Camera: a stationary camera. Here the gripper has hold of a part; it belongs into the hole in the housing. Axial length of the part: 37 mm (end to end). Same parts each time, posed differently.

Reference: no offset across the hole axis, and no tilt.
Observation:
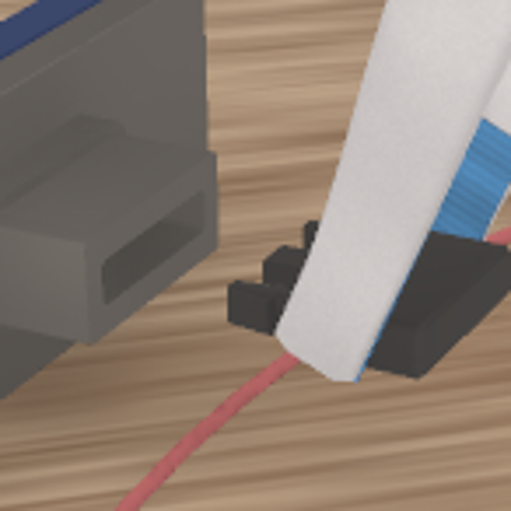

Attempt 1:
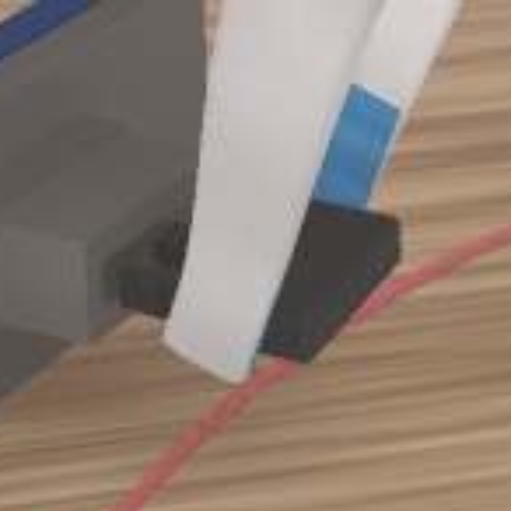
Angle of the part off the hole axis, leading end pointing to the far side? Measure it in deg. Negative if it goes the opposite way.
-1

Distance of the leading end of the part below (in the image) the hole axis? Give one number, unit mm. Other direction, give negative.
0

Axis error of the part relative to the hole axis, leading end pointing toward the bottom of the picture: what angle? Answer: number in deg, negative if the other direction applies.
0

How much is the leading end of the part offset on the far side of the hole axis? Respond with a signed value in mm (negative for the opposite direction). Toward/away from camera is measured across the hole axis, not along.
0

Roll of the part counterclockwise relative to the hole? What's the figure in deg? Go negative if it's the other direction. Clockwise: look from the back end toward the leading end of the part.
5
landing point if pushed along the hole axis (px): (153, 245)

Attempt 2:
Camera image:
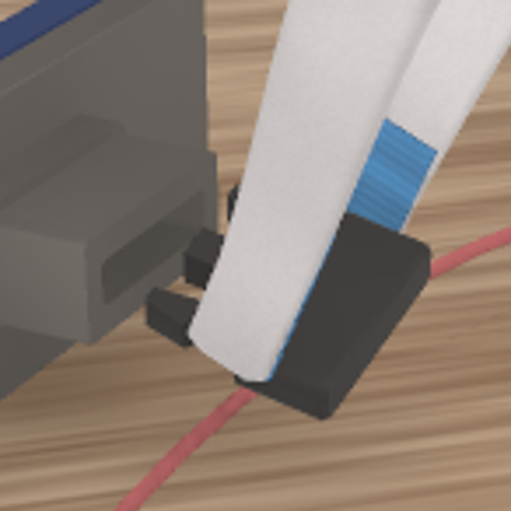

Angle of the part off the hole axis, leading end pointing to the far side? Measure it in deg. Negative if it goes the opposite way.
-5

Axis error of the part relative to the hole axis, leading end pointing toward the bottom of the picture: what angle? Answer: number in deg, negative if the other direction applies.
-10

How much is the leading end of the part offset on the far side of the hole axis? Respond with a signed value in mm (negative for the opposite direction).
0

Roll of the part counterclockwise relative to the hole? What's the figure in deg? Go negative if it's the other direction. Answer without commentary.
19
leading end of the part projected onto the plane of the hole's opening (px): (156, 246)

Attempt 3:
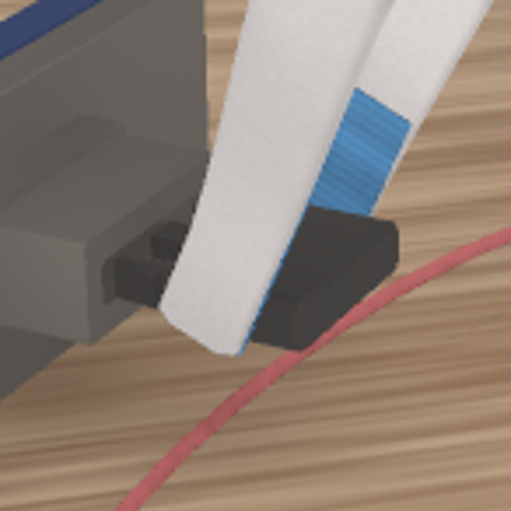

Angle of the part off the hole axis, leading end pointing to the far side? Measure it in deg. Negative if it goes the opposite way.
0

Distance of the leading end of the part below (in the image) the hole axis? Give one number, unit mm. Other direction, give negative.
0

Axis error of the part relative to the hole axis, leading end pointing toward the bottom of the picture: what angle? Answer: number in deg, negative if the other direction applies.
0

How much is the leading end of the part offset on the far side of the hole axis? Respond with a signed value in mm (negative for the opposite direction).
0

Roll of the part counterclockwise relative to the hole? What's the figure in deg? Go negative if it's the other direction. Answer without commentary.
0
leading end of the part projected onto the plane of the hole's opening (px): (154, 244)

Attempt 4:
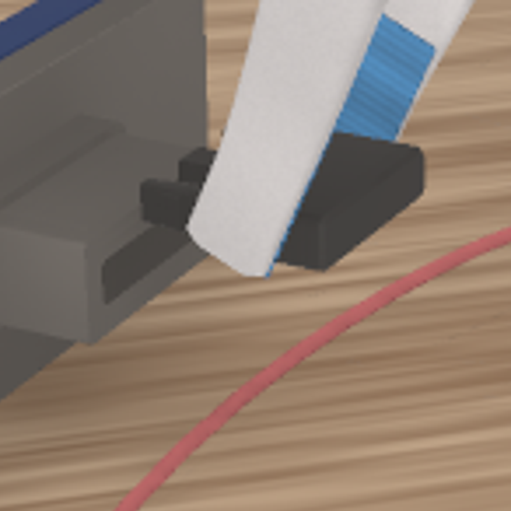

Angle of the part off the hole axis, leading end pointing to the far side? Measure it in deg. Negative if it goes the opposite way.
2

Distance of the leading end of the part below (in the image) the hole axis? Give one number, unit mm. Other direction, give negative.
-14

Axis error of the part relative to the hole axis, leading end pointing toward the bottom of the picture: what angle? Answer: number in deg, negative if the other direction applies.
0

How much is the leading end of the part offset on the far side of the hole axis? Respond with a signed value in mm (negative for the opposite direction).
6

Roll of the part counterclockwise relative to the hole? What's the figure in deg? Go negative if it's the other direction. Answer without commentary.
0
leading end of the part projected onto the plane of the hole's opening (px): (184, 171)

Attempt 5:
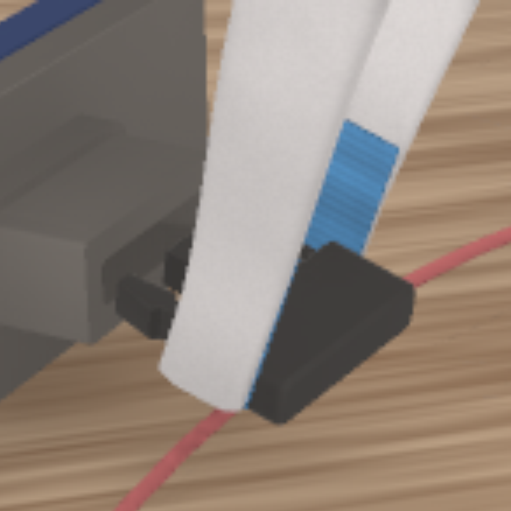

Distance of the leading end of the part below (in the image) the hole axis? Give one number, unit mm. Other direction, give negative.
1

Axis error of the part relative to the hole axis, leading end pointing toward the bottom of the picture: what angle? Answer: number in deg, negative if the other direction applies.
-16

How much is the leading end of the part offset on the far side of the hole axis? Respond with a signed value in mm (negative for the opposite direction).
-7

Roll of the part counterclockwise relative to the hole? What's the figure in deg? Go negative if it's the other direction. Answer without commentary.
7
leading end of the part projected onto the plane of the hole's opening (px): (134, 249)

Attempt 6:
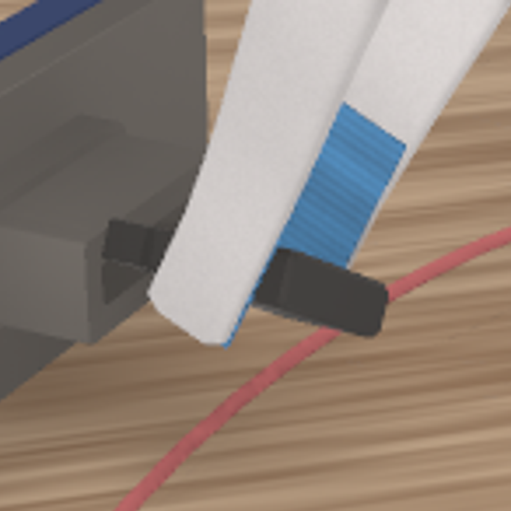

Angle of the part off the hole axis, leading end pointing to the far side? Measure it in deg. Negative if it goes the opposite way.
3

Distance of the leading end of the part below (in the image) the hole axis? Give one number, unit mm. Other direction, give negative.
1

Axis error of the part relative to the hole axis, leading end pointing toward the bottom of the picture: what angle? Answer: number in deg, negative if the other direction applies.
-1

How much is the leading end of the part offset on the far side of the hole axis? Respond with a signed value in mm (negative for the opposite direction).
-3

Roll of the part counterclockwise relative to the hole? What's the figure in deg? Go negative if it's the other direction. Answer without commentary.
-30
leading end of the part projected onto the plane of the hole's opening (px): (146, 251)

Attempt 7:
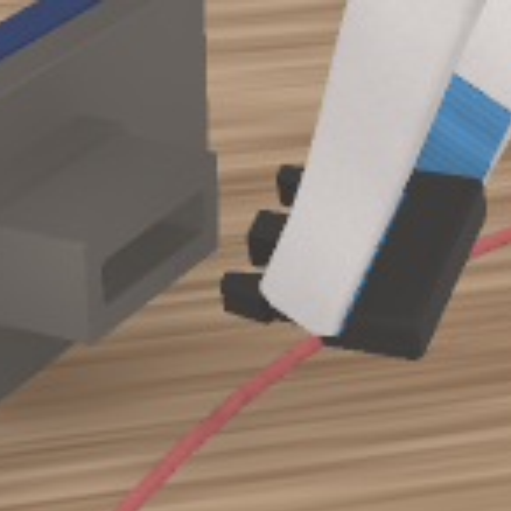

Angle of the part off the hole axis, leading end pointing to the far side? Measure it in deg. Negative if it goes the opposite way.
-5

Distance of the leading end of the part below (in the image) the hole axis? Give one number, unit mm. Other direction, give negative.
-5

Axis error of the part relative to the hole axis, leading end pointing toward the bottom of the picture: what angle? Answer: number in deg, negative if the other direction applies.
2

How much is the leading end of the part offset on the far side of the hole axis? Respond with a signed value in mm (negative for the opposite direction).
11

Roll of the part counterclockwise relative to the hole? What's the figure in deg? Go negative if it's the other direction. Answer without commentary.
19
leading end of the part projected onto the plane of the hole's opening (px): (186, 223)
